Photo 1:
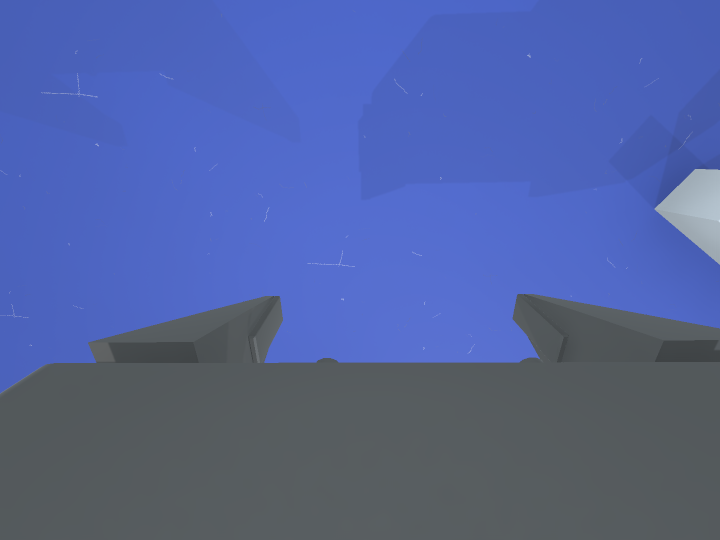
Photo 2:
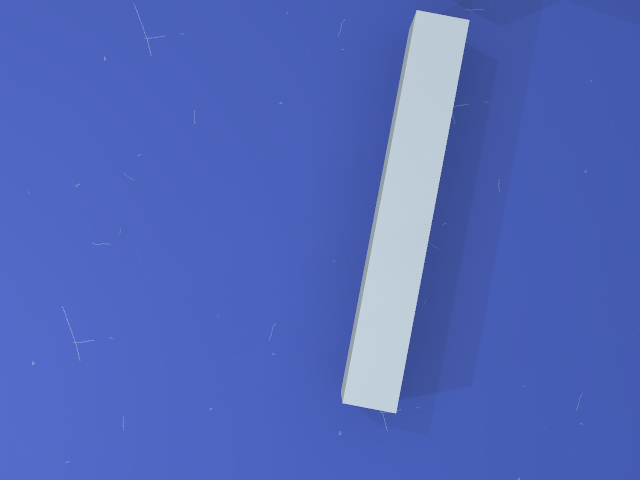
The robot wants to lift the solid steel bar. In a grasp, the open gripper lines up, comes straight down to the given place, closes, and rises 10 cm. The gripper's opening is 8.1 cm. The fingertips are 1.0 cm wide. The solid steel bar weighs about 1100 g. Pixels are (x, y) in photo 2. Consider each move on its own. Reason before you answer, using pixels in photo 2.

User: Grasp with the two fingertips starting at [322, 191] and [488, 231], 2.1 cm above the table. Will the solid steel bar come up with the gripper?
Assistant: Way in: clear.
The fingers overlap it by 1.0 cm from their tips.
Width at the pads: 2.5 cm
Once gripped, the pads press on it head-on.
Weight: about 1100 g
Center of mass: [403, 212], 0.0 cm horizontally from the middle of where it's gripped
The pads can hold that.
Answer: Yes.

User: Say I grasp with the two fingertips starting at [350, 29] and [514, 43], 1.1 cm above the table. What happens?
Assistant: Way in: clear.
The fingers overlap it by 2.1 cm from their tips.
Width at the pads: 2.5 cm
Once gripped, the pads press on it head-on.
Weight: about 1100 g
Center of mass: [403, 212], 9.0 cm horizontally from the middle of where it's gripped
That's more twist than the pads can resist.
Answer: It swings in the fingers, since they grip too far from its center of mass.
